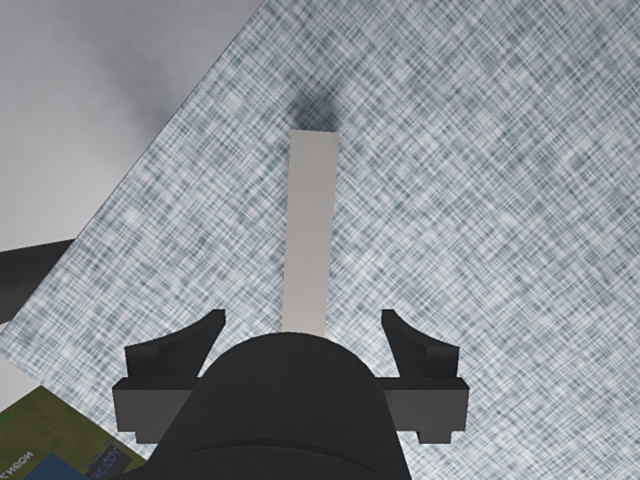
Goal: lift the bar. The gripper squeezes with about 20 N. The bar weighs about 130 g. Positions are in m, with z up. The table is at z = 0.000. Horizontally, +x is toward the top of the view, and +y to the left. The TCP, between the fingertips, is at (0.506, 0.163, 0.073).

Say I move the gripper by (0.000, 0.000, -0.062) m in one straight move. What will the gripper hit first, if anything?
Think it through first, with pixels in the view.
Path of the gripper's tip: (303, 316) to (308, 281)
Height above the table: 0.073 m to 0.010 m
Nothing is in the way.
Answer: Nothing
